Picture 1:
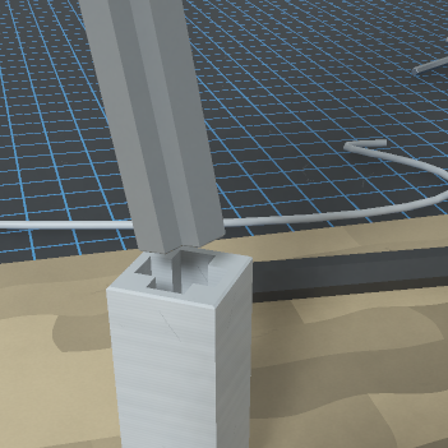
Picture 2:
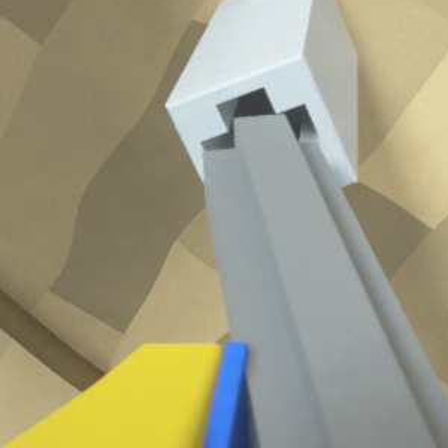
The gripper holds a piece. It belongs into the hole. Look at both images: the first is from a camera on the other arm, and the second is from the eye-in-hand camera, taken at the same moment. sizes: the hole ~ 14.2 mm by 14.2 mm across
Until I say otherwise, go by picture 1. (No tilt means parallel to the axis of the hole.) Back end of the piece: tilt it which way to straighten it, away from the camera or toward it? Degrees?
Toward the camera, 8.7°
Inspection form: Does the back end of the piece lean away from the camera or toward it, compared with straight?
The back end leans 8.7° away from the camera.
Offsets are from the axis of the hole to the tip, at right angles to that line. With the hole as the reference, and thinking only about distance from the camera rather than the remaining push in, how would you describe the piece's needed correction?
Closer to the camera
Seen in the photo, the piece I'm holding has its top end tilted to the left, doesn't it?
Yes
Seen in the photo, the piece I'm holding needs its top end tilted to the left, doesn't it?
No
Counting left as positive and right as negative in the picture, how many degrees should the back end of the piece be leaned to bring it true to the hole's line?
-9.8°
